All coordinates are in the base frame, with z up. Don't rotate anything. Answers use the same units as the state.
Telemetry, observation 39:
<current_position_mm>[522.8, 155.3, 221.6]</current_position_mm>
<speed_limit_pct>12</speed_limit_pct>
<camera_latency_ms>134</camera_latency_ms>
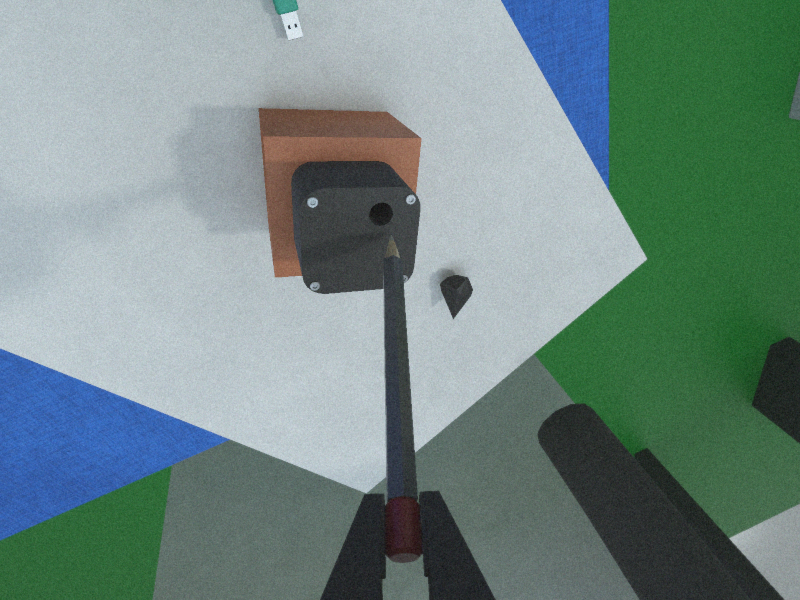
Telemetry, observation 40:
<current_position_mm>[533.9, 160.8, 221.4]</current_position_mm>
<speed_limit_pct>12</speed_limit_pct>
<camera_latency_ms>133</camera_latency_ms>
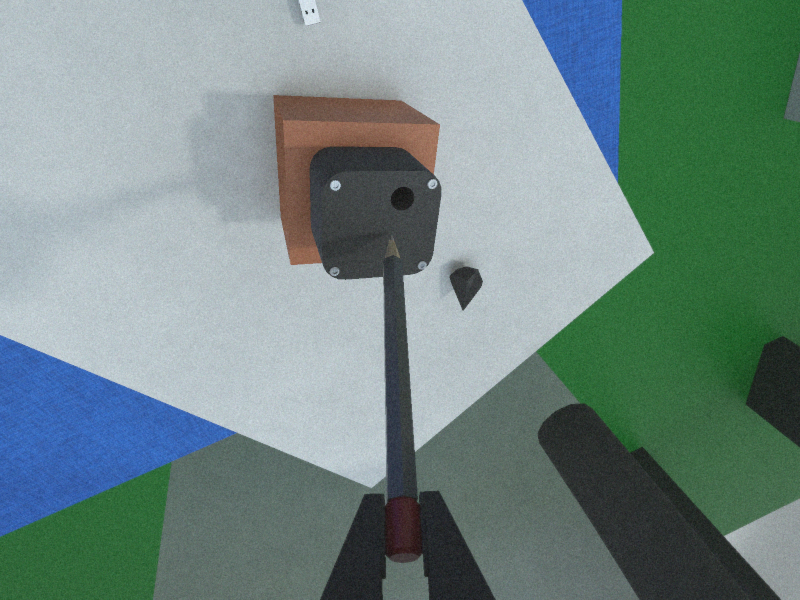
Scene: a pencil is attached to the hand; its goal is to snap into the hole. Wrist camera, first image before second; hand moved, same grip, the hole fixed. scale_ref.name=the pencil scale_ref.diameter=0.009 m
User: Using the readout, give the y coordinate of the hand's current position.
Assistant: 160.8 mm

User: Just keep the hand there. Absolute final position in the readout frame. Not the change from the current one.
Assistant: [533.9, 160.8, 221.4]

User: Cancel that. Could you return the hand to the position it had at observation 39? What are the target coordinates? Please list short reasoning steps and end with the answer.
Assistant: Now at [533.9, 160.8, 221.4]
Move by [-11.1, -5.5, 0.2]
x: 533.9 - 11.1 = 522.8
y: 160.8 - 5.5 = 155.3
z: 221.4 + 0.2 = 221.6
Answer: [522.8, 155.3, 221.6]
